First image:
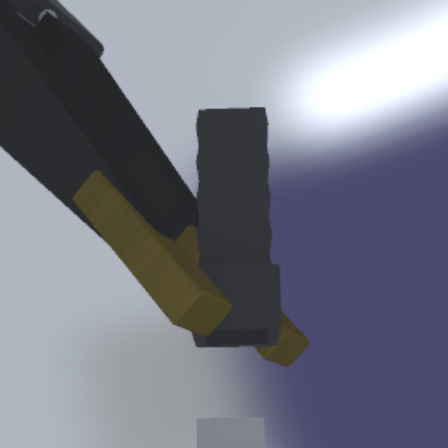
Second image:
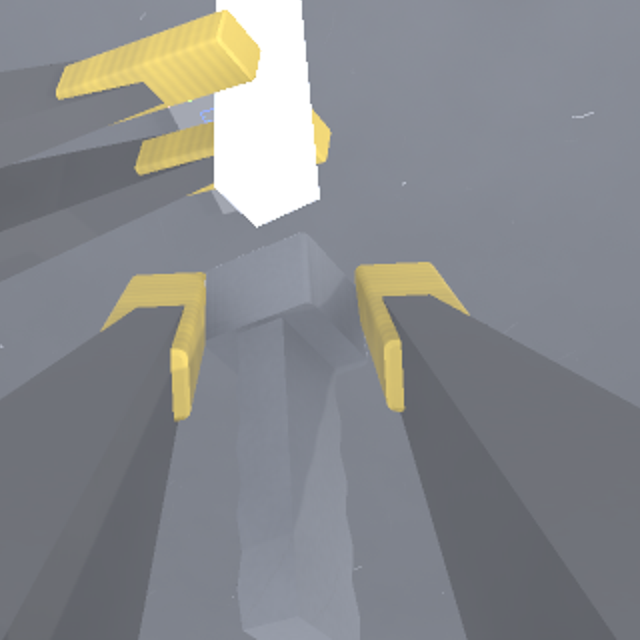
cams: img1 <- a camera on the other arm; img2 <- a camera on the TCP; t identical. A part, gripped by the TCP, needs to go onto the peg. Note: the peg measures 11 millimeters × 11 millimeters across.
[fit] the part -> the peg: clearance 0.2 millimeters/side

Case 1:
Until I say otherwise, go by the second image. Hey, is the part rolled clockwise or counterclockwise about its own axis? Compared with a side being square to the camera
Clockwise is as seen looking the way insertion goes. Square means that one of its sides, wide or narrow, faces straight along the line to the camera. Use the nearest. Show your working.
Across its leading end, its midline runs from (233, 300) to (334, 261)
Square to the camera, that would run from (224, 283) to (341, 278)
So it's rolled about 29° counterclockwise
=> Counterclockwise
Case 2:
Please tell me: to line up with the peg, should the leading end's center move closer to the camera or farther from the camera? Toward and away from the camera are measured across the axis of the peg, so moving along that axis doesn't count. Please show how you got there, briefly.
The second image: leading end at (283, 281), peg at (267, 192)
The first image: leading end at (236, 337), peg at (229, 422)
Let g be the gap along the axis, d the offset away from the second image's camera, and s the offset to the right in the second image
s ≈ 1.6 mm
In the second image it looks 11.7 mm out along the axis: 0.75 g + 0.67 d - 0.01 s = 11.7
In the first image it looks 1.5 mm across the axis (right is positive): 0.86 d + 0.51 s = 1.5
Solving: g = 14.9 mm, d = 0.8 mm
=> Closer
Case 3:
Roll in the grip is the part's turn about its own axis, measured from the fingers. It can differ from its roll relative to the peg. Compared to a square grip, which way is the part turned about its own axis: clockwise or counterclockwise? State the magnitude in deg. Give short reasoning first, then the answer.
Across its leading end, its midline runs from (233, 300) to (334, 261)
Square in the fingers, that would run from (224, 283) to (341, 278)
So it's rolled about 29° counterclockwise
=> Counterclockwise, 29°
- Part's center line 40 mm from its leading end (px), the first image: (232, 131)
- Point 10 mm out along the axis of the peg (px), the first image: (228, 364)
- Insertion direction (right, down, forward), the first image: [0.01, 0.97, -0.26]
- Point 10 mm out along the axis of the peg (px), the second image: (269, 247)
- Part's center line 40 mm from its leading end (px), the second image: (300, 608)
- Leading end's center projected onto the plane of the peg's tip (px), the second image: (278, 195)
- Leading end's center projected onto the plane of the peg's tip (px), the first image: (238, 422)
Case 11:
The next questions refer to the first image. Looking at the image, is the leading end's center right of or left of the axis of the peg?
Right
